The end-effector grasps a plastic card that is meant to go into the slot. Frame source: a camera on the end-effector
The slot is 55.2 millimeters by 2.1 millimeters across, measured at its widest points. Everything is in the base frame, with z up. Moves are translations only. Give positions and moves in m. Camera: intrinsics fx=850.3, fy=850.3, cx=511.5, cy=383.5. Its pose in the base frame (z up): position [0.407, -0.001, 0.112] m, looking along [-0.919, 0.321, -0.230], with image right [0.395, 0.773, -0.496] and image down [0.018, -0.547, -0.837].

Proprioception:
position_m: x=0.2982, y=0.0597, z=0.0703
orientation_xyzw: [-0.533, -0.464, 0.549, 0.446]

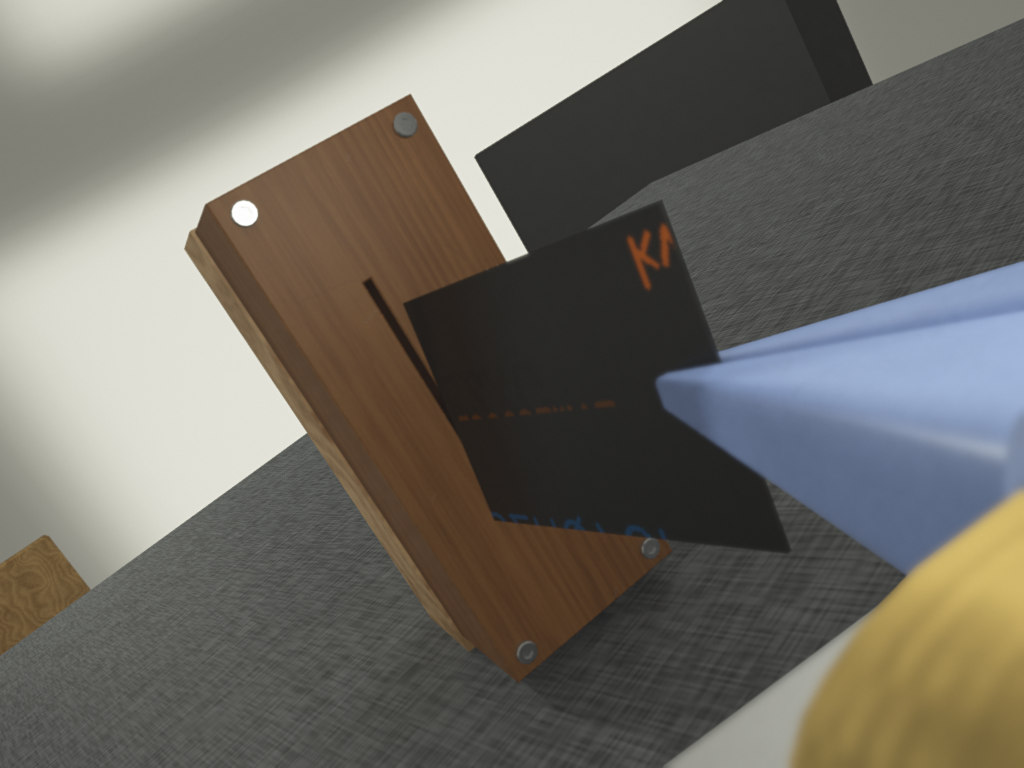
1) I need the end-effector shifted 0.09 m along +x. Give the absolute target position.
x=0.3882, y=0.0597, z=0.0703
